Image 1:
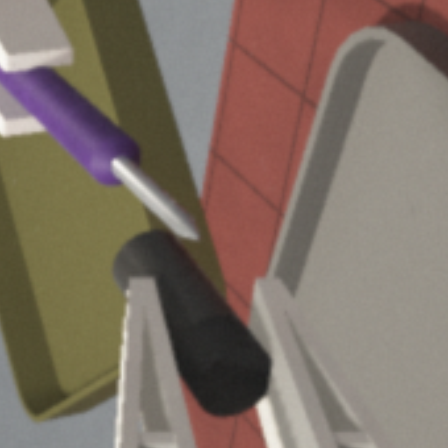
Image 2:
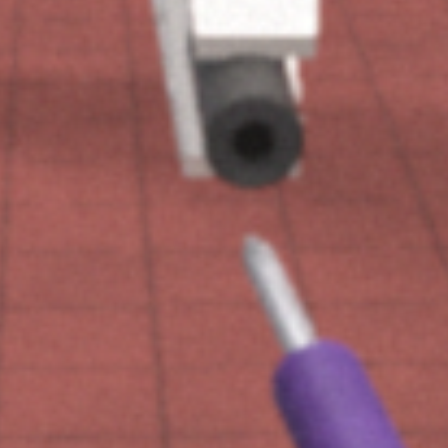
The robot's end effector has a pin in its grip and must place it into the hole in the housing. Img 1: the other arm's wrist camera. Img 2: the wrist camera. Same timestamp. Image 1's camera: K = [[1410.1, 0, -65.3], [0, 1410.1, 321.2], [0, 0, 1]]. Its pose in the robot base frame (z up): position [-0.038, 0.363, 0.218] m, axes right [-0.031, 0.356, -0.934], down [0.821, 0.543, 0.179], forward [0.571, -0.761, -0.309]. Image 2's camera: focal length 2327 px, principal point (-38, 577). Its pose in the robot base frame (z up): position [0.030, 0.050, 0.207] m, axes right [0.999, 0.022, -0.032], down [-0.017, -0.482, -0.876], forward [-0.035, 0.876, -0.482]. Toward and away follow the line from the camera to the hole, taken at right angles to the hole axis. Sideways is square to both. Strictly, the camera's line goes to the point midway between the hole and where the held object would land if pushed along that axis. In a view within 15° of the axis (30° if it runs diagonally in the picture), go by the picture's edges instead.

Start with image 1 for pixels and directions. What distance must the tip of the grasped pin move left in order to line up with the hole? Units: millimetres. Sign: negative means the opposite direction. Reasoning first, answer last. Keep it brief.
Tip at (199, 239), hole at (146, 260)
Gap along the axis ≈ 2.4 mm
Pushed straight in, it lands at (207, 249)
Its miss has a component of 55.2 px right
Scale that way ≈ 8.7 px/mm
Offset = 55.2 / 8.7 = 6.3 mm
=> 6.3
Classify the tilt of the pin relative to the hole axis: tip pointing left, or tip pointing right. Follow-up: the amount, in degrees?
4° right
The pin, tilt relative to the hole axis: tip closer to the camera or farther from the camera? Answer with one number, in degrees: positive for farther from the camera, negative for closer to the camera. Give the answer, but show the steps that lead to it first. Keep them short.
Tip at (199, 239)
50 mm back along its center line: (55, 103)
If it were straight, that would be at (58, 64)
The difference has a component of 27.7 px farther from the camera
At about 5.74 px/mm, that's 27.7 / 5.74 = 4.8 mm
Its tail end leans asin(4.8 / 50) = 6° that way, so its tip points closer to the camera
=> -6
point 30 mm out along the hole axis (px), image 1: (60, 142)
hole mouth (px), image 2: (254, 144)
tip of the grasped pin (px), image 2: (248, 237)
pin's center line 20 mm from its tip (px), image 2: (299, 345)
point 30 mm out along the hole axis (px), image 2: (288, 307)
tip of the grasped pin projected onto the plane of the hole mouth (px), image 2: (245, 225)
